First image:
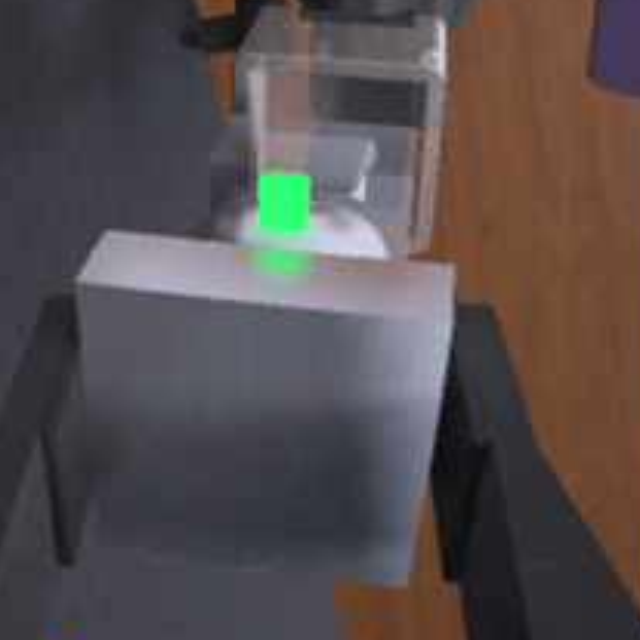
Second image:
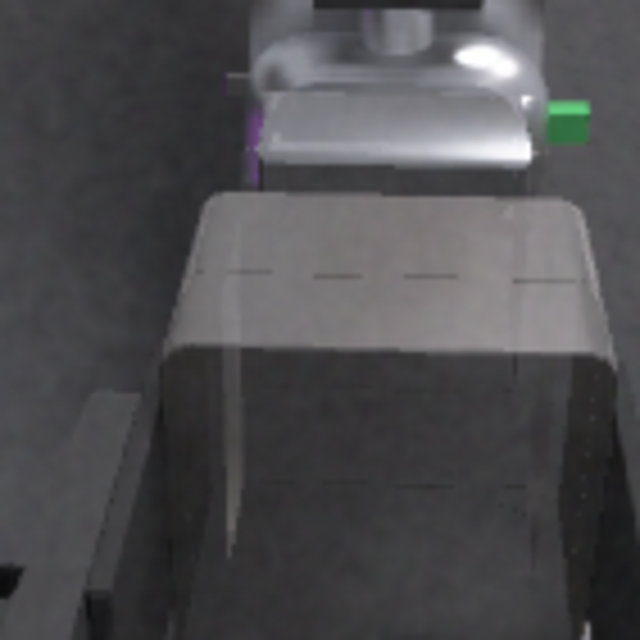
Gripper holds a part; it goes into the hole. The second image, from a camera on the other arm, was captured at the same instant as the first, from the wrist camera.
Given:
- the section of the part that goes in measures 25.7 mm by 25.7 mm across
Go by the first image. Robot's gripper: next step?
It's lined up and straight, so guide it straight in.

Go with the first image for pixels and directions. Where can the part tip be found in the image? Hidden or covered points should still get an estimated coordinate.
(322, 199)

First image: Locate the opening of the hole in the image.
(333, 157)

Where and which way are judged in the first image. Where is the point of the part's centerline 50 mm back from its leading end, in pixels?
(260, 427)

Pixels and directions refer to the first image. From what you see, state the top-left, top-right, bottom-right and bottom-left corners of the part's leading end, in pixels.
(238, 114), (414, 128), (400, 280), (237, 264)

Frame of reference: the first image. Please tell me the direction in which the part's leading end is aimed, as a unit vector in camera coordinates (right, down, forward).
[0.28, -0.40, 0.87]

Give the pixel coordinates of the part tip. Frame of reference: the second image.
(391, 282)

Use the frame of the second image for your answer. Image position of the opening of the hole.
(389, 359)

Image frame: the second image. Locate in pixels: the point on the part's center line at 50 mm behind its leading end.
(395, 87)

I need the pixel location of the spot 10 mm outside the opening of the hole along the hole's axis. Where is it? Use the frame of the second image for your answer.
(391, 302)

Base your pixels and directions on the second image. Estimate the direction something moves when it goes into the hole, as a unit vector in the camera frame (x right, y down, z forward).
[-0.11, 0.40, -0.91]

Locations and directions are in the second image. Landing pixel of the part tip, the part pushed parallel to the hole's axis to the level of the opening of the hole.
(389, 361)

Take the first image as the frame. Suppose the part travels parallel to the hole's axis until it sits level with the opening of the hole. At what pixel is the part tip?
(332, 157)
